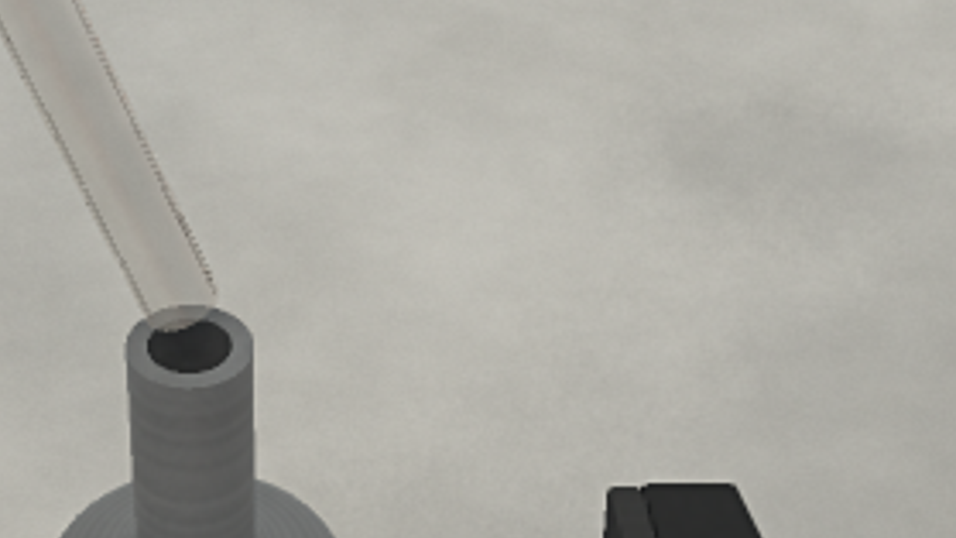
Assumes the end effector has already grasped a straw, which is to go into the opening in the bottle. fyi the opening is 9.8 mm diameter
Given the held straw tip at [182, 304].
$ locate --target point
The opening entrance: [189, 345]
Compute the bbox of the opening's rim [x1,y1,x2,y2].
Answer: [147, 318, 232, 373]
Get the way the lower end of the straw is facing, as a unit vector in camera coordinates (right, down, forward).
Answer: [0.35, 0.69, 0.63]
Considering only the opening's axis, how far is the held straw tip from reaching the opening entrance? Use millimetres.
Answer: 5 mm
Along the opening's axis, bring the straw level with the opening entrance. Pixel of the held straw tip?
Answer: [183, 336]
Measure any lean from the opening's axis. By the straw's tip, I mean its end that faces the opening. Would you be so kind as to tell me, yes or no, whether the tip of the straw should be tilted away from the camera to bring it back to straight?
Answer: Yes
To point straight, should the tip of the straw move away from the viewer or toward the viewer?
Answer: away
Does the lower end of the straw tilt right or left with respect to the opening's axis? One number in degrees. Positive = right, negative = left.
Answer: 20
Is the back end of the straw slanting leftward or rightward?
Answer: It slants leftward.
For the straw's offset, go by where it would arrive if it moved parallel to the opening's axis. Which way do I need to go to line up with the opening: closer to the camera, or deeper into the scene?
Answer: Closer to the camera.
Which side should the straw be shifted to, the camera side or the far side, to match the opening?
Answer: The camera side, 2 mm.
